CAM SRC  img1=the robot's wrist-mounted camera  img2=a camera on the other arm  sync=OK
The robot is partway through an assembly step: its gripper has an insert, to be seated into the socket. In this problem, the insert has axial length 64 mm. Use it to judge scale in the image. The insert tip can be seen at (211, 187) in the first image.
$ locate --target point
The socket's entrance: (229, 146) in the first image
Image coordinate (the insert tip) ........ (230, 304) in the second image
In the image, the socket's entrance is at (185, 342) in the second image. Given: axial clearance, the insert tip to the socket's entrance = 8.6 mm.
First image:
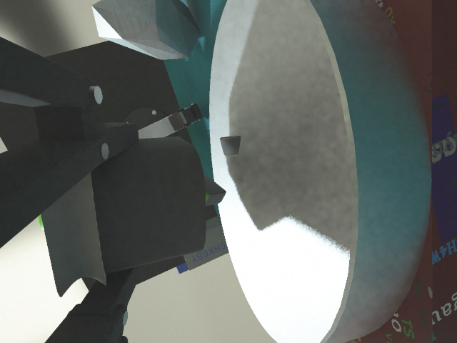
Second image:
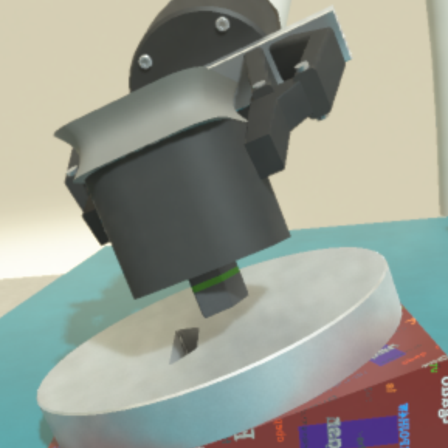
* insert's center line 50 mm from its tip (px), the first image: (99, 203)
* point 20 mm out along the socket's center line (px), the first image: (186, 150)
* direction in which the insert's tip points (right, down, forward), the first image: [0.91, -0.11, 0.41]
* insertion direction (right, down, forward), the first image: [0.96, -0.11, 0.24]
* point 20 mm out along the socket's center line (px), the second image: (162, 287)
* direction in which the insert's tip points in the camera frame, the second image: [0.37, 0.92, 0.14]
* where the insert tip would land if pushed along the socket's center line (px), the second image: (239, 329)
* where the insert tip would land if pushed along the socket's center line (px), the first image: (228, 184)
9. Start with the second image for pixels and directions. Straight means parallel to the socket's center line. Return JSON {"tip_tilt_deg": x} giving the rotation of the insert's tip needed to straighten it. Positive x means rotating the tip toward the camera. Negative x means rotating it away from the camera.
{"tip_tilt_deg": -10}
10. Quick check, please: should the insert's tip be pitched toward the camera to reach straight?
No
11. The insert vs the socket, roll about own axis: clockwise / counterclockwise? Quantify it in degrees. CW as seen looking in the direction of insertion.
clockwise, 12 degrees
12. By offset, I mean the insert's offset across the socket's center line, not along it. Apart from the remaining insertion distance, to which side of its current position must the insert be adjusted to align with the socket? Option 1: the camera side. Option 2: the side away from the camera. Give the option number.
2
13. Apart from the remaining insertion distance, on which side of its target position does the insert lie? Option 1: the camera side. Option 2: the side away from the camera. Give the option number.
1
